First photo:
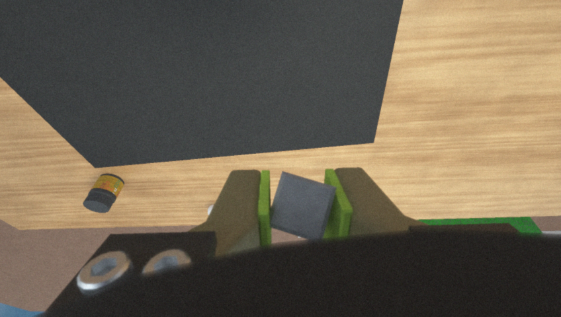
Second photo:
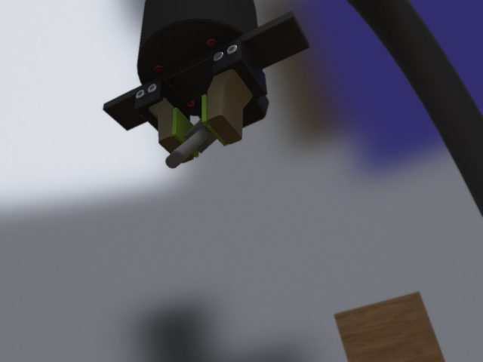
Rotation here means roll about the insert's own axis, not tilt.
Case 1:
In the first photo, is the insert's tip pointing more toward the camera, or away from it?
Away

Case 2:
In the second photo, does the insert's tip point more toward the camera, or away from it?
Toward

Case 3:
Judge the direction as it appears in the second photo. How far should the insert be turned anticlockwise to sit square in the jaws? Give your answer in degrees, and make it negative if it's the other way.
-19

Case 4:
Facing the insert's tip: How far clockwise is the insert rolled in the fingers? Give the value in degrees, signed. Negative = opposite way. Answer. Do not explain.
-19
